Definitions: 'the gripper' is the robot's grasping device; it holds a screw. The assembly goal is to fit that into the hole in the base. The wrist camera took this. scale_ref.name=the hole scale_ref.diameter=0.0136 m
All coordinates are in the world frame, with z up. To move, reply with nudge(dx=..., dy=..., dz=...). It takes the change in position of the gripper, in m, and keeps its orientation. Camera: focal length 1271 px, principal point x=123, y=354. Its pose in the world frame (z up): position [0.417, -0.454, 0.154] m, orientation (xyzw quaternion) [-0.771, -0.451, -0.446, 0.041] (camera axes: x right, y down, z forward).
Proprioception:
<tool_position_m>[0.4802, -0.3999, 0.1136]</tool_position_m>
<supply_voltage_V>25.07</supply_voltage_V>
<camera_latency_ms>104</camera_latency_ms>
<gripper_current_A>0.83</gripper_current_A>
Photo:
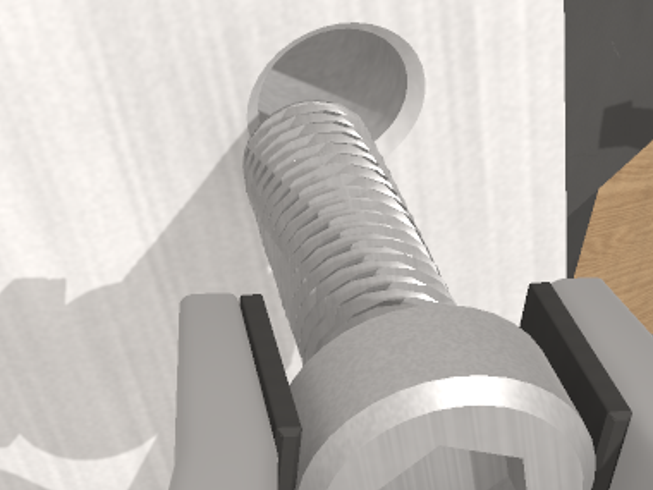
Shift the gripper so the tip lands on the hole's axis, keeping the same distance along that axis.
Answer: nudge(dx=-0.0036, dy=0.0025, dz=0.0024)
